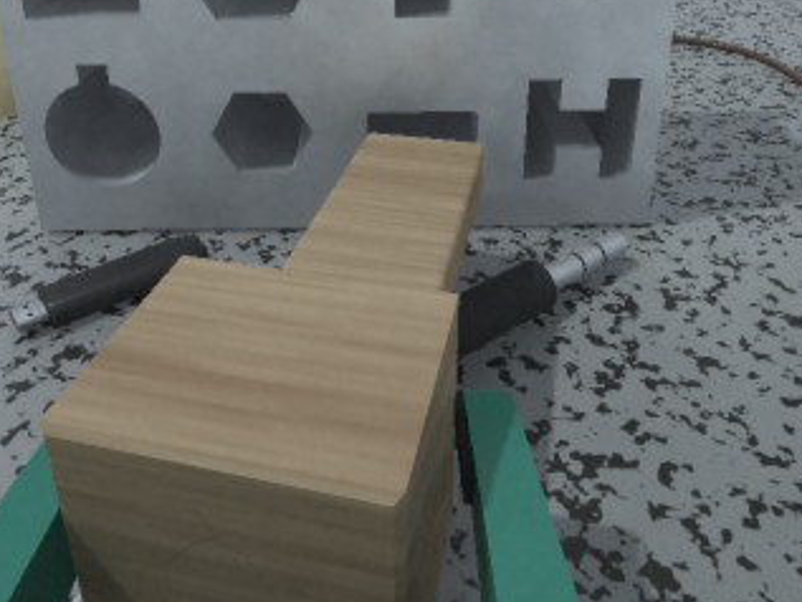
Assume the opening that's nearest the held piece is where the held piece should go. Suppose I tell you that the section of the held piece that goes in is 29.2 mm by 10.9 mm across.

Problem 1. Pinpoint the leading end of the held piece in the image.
(425,158)
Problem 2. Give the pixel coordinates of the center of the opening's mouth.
(422,132)
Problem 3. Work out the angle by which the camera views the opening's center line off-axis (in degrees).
25°
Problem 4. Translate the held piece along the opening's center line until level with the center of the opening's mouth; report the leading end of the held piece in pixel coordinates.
(422,127)
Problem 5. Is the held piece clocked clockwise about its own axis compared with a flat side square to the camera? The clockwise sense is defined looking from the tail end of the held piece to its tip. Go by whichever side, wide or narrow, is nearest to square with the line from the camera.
No
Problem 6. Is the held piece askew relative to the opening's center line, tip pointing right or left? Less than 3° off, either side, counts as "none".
Right
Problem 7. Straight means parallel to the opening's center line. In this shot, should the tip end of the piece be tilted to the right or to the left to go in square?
It should be tilted to the left.
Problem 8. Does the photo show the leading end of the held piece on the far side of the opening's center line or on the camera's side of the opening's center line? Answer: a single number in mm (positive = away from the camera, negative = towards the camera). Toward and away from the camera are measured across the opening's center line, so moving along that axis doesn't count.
-1
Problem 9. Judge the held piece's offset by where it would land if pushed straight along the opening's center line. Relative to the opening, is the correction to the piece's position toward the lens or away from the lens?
Away from the lens
